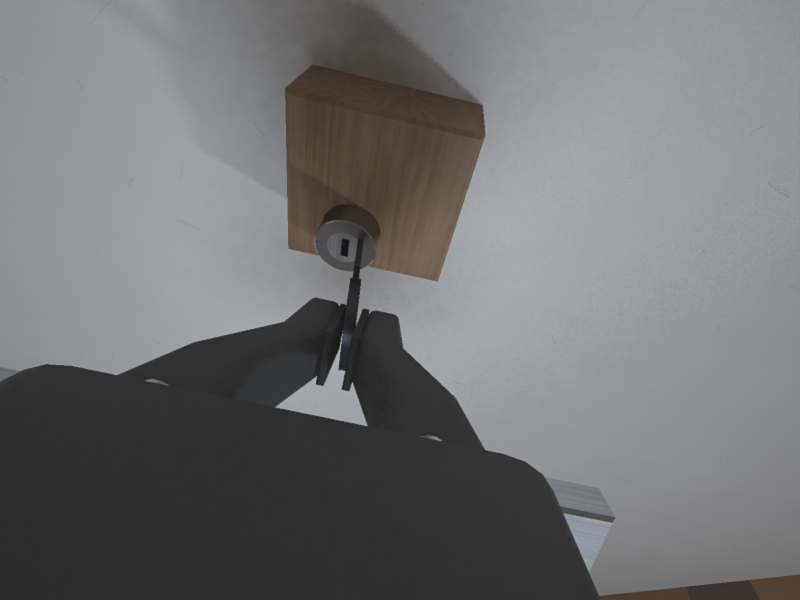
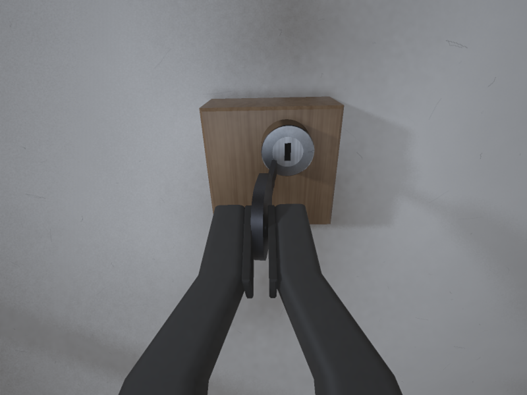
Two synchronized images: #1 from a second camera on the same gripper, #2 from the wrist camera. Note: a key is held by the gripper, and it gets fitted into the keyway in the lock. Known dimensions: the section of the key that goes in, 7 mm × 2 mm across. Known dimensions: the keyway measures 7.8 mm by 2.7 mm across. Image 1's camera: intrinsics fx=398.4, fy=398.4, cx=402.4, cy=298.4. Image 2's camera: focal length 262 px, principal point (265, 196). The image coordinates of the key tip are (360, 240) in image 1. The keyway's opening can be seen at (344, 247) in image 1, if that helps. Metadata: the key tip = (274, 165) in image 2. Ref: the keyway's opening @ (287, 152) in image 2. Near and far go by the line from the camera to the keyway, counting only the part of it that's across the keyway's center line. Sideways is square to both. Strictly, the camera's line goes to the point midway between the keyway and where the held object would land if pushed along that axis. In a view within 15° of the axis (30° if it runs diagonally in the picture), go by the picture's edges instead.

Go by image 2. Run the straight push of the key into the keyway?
No. Swing the key's tail end 7° right, pivoting on its tip. Shift the key 6 mm right and 4 mm to the near side. Then slide it straight in.
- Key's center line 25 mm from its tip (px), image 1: (354, 288)
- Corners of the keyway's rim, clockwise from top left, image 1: (341, 238), (349, 239), (347, 256), (340, 255)
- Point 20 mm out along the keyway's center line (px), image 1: (331, 283)
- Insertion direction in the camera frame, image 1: [0.12, -0.67, 0.73]
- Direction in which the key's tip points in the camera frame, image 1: [0.00, -0.68, 0.73]
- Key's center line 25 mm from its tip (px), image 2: (268, 192)
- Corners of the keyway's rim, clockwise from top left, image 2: (284, 143), (291, 142), (290, 160), (284, 160)
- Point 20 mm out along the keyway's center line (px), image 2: (292, 169)
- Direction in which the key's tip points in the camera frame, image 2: [0.12, -0.48, 0.87]
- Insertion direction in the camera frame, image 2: [0.00, -0.47, 0.88]
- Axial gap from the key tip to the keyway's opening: 1 mm
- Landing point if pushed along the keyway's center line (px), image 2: (274, 164)
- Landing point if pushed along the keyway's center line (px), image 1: (361, 238)
